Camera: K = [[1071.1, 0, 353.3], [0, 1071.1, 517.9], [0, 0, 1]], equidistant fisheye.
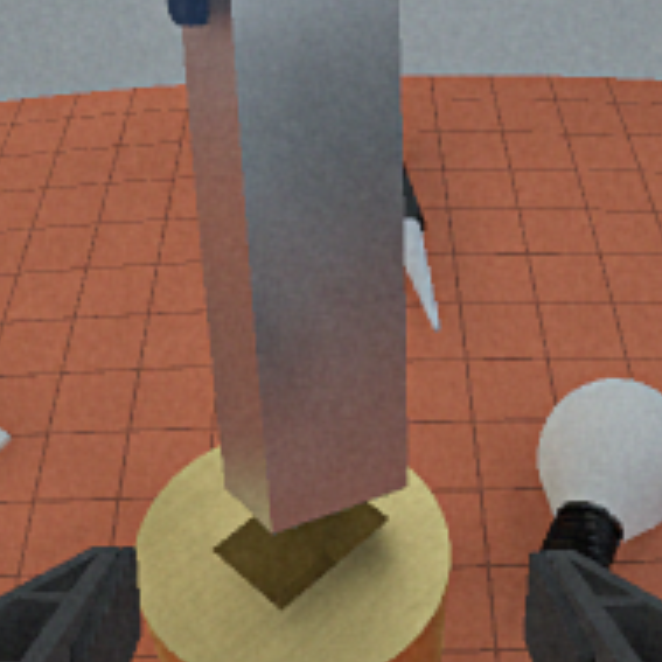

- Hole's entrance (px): (301, 534)
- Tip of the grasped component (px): (315, 491)
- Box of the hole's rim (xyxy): [211, 464, 390, 611]
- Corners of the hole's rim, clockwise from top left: (211, 549), (319, 464), (390, 518), (281, 611)
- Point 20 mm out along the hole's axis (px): (294, 472)
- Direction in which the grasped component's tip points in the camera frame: [0.03, 0.85, 0.53]
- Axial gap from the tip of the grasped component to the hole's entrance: 10.7 mm
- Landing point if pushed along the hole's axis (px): (318, 523)

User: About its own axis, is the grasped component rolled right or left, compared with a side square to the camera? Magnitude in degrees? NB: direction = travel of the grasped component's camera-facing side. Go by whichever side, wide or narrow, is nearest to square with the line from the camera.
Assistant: 28° right

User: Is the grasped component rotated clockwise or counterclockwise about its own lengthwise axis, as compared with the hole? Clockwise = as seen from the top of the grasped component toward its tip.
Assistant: Clockwise

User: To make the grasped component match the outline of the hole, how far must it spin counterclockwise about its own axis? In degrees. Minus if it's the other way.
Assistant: 13

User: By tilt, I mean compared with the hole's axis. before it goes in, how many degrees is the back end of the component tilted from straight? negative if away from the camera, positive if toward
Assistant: -22°

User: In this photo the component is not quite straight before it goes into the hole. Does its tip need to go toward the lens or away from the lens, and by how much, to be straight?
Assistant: Away from the lens, 22°
